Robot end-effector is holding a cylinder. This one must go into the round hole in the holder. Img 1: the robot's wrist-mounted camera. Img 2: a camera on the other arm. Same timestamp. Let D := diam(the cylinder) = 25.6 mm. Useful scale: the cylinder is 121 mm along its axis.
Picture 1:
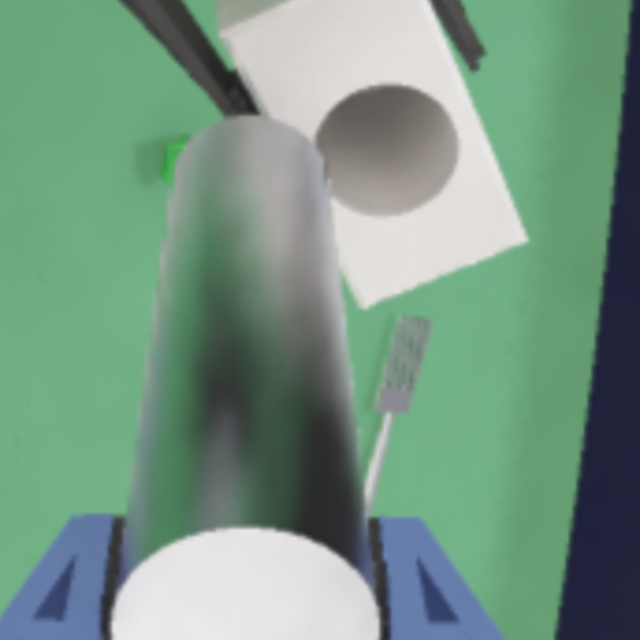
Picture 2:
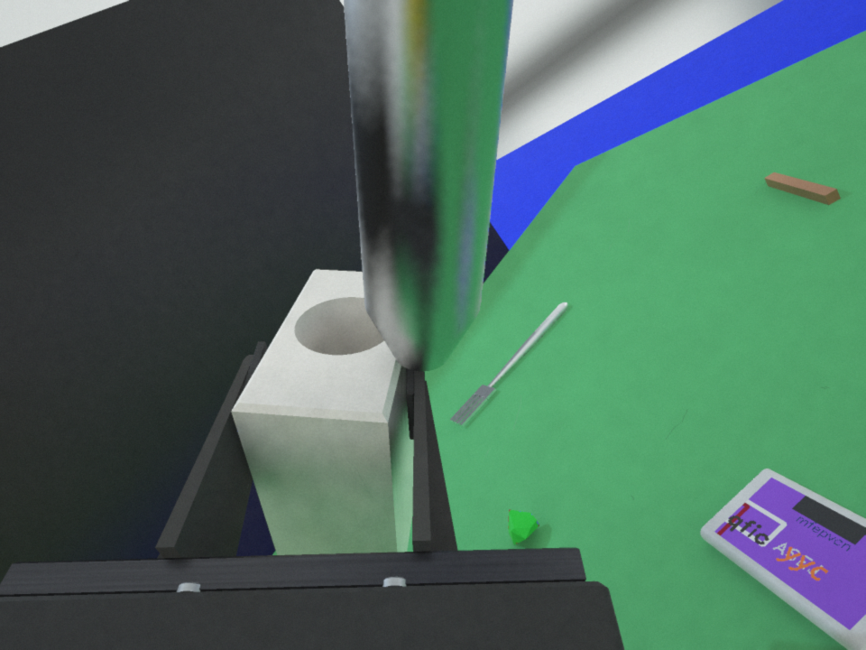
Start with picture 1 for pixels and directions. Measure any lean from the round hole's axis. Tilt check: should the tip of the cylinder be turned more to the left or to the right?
left

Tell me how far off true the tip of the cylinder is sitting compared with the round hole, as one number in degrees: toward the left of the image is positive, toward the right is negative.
-3°

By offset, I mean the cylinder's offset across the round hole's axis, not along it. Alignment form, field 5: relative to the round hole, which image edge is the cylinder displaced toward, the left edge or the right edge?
Left edge

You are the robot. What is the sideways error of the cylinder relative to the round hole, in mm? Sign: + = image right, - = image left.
-23.0 mm

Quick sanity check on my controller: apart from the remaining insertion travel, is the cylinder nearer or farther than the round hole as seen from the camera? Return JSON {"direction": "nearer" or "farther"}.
{"direction": "nearer"}

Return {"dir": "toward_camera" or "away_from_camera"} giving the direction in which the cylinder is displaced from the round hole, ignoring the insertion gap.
{"dir": "toward_camera"}
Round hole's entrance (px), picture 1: [386, 151]
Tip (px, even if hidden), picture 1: [250, 153]
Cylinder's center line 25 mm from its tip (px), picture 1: [249, 212]
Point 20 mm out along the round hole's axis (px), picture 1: [403, 201]
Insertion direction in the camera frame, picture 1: [-0.08, -0.68, 0.73]
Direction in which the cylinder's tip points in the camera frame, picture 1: [-0.02, -0.66, 0.75]
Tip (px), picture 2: [421, 351]
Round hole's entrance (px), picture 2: [345, 323]
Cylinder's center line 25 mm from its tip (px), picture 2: [423, 262]
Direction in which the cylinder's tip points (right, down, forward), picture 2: [-0.03, 0.78, 0.63]
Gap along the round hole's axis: 0.6 mm
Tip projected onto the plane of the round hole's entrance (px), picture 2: [421, 353]
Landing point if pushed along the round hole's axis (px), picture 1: [250, 152]

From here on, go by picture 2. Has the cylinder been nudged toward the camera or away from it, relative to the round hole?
Toward it

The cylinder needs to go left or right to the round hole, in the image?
Left
